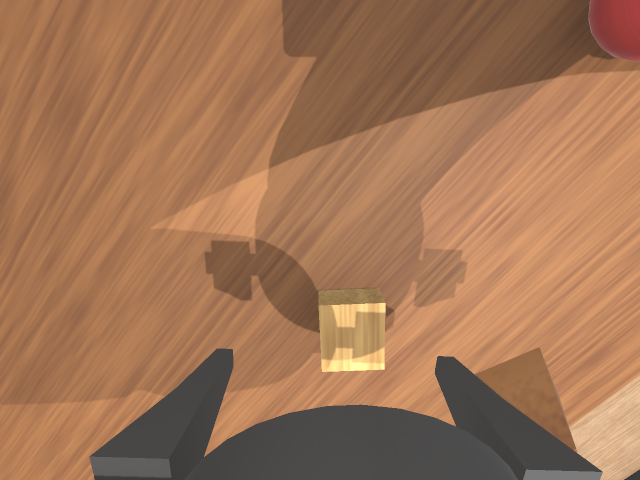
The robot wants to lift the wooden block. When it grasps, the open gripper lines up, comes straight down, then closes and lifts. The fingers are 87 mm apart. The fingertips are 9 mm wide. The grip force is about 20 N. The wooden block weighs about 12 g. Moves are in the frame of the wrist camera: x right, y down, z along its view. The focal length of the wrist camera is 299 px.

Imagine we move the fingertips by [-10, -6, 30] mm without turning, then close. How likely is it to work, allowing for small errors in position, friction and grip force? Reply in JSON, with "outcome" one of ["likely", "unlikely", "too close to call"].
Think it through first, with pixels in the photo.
Open fingertips: [231, 323] and [395, 329]
Their height above the table: 8 mm
Way in: clear.
The fingers overlap it by 8 mm from their tips.
Width at the pads: 32 mm
Once gripped, the pads press on it head-on.
Weight: about 12 g
Center of mass: [350, 329], 1 mm horizontally from the middle of where it's gripped
The pads can hold that.
Answer: {"outcome": "likely"}
